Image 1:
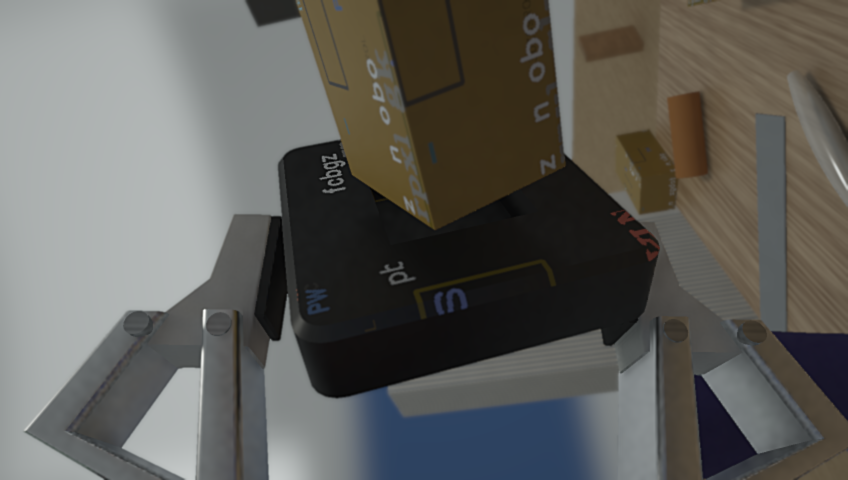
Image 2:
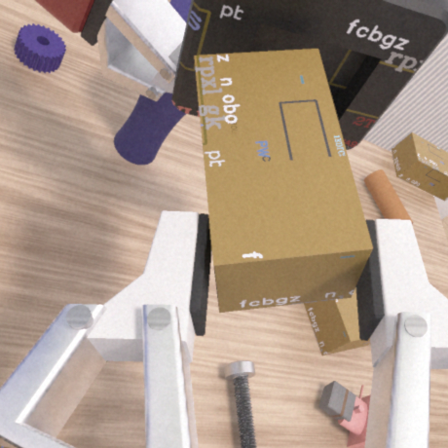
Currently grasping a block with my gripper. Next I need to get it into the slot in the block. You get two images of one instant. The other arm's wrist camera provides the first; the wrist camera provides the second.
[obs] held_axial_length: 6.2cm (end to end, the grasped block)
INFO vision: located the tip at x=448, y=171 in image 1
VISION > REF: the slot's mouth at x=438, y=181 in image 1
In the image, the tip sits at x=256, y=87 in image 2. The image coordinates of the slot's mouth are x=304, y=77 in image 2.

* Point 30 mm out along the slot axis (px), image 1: x=428, y=40
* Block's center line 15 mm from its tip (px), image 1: x=430, y=90
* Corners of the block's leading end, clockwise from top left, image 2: x=194, y=55, x=318, y=48, x=308, y=115, x=201, y=122
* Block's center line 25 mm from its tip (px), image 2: x=267, y=155
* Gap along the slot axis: 11.0 mm
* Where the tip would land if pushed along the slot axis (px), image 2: x=257, y=59
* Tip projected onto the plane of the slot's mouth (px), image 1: x=451, y=221
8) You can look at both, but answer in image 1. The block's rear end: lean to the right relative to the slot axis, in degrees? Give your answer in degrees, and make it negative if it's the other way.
-8
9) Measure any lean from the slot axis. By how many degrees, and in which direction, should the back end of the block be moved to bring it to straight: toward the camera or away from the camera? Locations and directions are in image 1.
6°, toward the camera
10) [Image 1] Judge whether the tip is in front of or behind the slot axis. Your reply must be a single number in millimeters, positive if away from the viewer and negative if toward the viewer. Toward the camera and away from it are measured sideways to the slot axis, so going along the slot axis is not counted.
-15.5
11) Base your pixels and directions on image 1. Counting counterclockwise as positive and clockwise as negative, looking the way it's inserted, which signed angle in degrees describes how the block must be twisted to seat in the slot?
-15°
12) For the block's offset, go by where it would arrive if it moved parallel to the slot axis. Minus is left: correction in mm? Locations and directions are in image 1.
-2.1 mm
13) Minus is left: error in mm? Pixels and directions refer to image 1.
2.1 mm
